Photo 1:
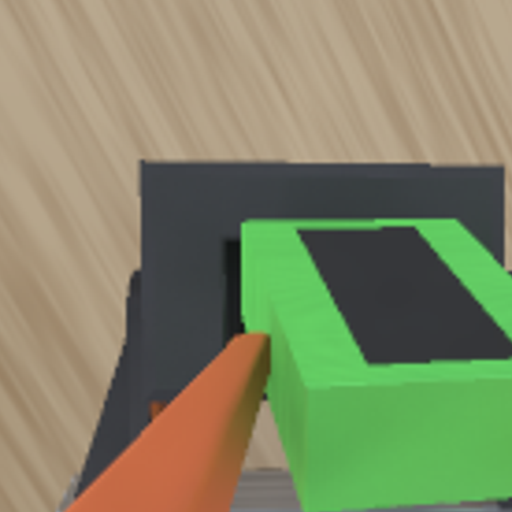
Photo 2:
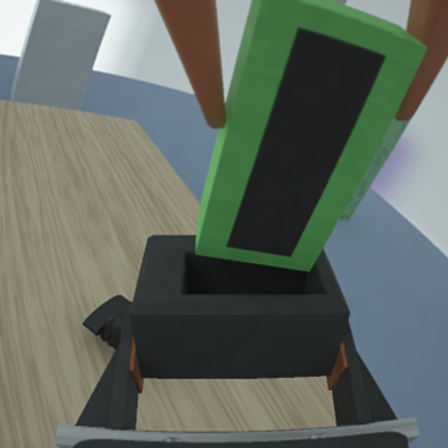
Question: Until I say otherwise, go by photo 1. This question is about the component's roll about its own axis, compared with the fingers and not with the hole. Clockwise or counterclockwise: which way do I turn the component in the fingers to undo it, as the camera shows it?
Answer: counterclockwise
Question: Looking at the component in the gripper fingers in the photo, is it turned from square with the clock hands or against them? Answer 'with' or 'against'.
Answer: with
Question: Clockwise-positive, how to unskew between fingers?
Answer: -3°
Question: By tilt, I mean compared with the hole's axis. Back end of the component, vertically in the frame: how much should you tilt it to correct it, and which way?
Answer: 15°, up
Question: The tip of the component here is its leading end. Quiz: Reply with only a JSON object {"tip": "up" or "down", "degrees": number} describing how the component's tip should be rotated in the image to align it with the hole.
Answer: {"tip": "down", "degrees": 15}
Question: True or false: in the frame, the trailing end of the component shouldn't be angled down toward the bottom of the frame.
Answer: True
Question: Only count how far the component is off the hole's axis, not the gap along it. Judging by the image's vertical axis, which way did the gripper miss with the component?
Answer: Up
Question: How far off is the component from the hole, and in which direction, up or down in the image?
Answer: 6 mm up
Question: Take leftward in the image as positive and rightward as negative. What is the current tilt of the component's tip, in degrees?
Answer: 11°
